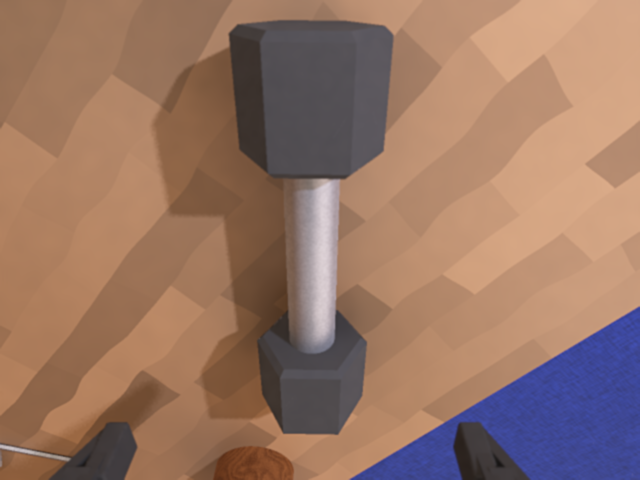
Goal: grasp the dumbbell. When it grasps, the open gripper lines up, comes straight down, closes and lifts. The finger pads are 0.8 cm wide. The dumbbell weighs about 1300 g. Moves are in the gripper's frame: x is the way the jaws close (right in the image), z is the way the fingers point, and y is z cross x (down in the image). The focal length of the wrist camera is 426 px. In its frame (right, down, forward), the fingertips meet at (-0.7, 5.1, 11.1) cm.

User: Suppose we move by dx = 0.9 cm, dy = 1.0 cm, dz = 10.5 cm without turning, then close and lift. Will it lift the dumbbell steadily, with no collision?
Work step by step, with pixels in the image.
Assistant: Open fingertips: (242, 251) and (415, 249)
Their height above the table: 2.0 cm
Way in: clear.
The fingers overlap it by 1.8 cm from their tips.
Width at the pads: 2.4 cm
Once gripped, the pads press on it head-on.
Weight: about 1300 g
Center of mass: (311, 258), 0.1 cm horizontally from the middle of where it's gripped
The pads can hold that.
Answer: Yes.

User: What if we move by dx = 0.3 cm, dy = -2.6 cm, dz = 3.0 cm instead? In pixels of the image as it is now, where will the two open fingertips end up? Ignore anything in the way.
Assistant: (163, 287) and (452, 285)

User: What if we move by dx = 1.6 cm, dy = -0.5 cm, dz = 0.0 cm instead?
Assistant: (191, 421) and (522, 421)
